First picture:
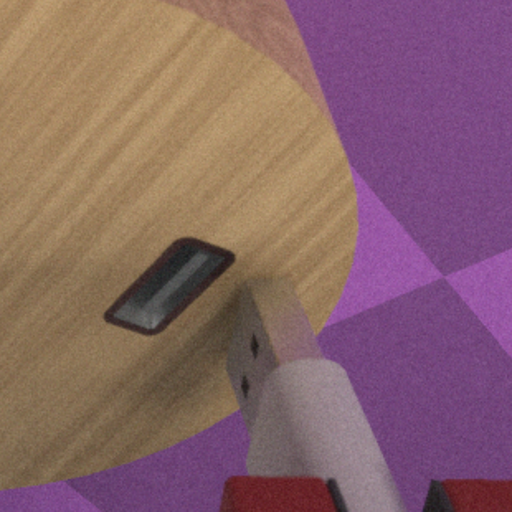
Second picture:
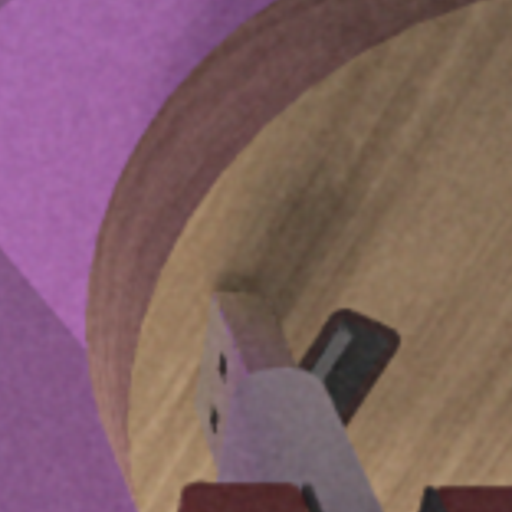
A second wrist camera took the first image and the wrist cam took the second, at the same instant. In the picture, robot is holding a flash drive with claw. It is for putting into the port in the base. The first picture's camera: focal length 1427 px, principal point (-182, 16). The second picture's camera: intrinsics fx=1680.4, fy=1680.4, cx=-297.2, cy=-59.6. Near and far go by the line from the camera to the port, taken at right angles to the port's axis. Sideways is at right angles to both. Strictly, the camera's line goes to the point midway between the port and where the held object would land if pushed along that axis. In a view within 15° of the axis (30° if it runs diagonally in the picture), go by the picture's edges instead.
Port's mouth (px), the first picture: (167, 287)
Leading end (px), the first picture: (256, 323)
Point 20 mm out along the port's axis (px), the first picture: (208, 472)
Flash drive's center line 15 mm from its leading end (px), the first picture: (303, 443)
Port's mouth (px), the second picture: (328, 386)
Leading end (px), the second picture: (229, 350)
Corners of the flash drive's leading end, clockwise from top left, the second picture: (211, 290), (266, 291), (246, 408), (193, 406)
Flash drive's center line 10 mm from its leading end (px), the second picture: (260, 429)
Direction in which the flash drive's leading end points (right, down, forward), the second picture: [0.04, -0.40, 0.92]
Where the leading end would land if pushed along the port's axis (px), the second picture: (225, 344)
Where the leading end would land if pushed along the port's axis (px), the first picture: (254, 314)

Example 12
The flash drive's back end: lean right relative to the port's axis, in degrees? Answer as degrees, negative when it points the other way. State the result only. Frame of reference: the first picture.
4

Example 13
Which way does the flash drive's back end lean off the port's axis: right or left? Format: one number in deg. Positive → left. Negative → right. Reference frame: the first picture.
-4

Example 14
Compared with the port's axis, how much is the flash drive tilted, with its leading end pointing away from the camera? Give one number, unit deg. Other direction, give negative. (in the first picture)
7

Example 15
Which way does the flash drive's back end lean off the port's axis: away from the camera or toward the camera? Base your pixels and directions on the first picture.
Toward

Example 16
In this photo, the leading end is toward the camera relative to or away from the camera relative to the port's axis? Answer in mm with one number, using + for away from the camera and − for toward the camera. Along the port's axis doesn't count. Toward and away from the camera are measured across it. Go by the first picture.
6.7

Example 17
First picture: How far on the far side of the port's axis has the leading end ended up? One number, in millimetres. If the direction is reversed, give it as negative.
6.7

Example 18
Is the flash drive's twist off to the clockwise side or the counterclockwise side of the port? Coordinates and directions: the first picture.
counterclockwise

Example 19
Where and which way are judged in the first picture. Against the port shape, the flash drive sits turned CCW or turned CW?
CCW

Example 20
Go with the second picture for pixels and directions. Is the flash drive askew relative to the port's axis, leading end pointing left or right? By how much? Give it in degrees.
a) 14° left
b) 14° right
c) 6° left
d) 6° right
d

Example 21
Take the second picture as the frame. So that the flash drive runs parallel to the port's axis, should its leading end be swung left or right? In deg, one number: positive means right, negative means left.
-6
